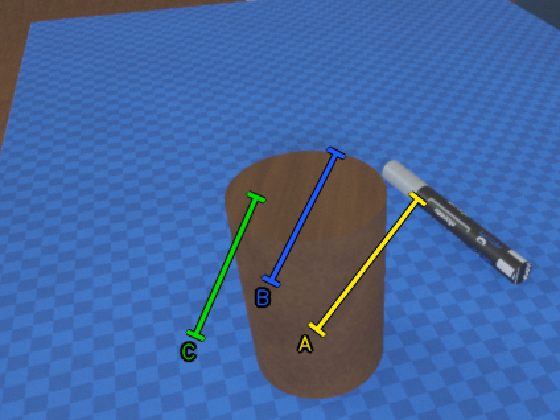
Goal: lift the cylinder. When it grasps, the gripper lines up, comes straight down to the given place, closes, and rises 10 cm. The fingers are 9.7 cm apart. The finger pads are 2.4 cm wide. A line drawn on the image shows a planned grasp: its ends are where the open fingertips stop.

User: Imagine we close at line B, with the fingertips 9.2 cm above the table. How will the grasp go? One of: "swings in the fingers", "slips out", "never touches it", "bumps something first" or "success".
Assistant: success
